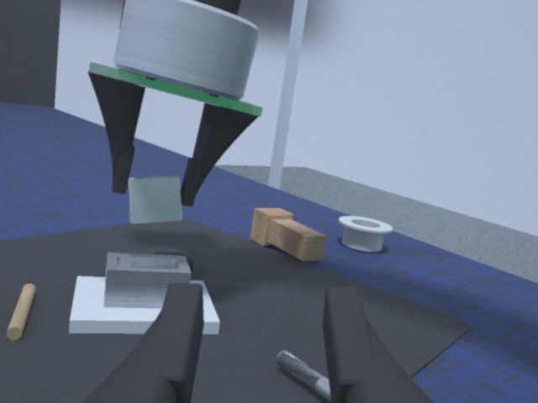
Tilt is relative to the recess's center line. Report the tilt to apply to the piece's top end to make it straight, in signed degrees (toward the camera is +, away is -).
+9°
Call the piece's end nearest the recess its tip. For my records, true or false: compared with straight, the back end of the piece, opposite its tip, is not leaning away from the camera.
False
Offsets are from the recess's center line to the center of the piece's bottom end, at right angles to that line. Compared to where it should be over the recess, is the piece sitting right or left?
right
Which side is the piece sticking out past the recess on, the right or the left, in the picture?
right
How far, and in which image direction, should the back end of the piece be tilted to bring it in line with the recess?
9° to the right
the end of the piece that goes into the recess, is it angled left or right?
right
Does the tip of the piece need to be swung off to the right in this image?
No.
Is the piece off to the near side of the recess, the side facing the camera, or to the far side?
far
